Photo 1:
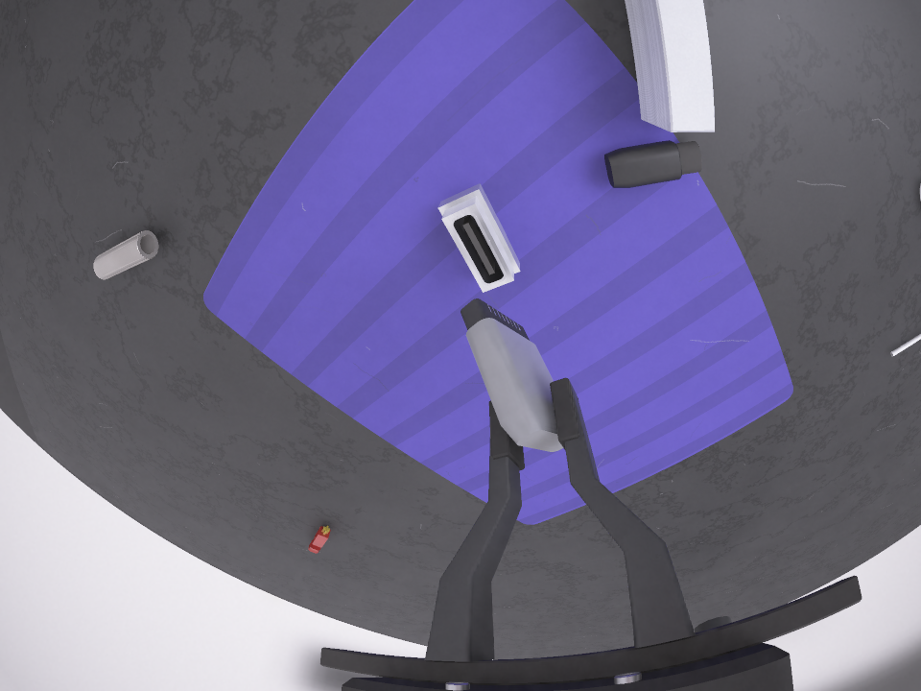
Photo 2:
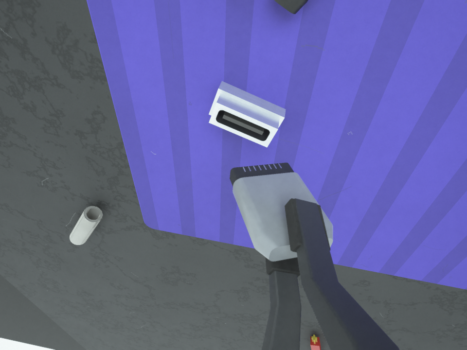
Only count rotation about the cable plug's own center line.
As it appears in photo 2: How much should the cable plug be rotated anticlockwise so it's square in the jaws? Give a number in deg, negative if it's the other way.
-13
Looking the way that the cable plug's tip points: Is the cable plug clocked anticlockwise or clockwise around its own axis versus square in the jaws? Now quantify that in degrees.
anticlockwise, 13 degrees
